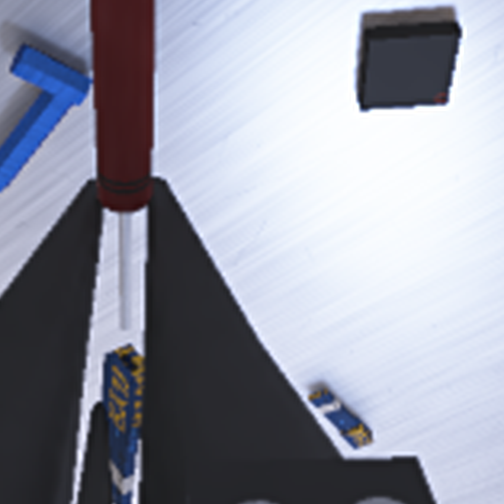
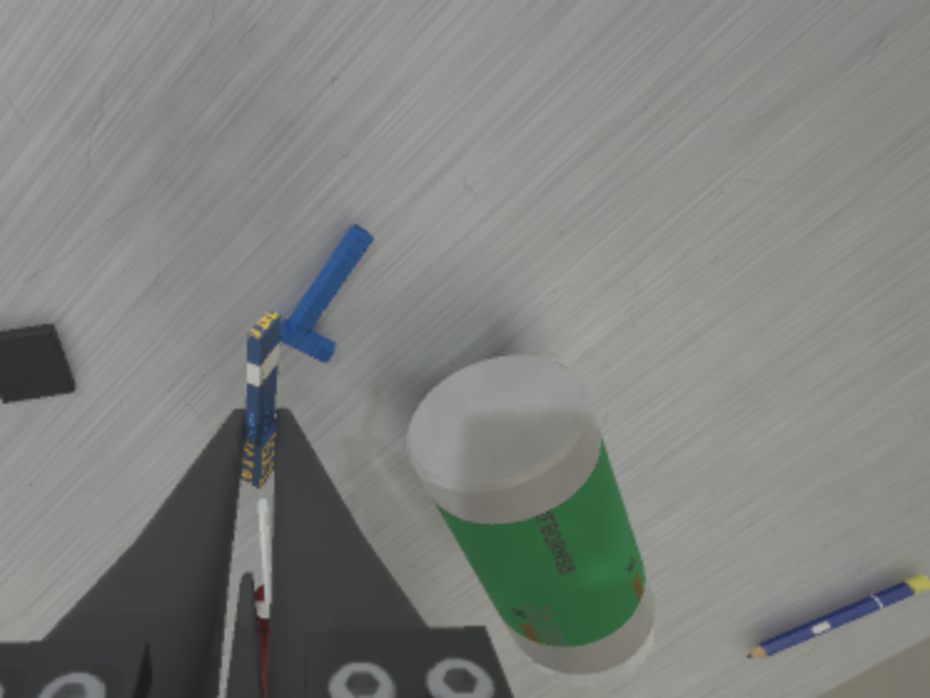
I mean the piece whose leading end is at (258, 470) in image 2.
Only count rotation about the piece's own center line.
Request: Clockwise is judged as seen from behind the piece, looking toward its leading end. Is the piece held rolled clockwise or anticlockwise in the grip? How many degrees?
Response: clockwise, 27 degrees
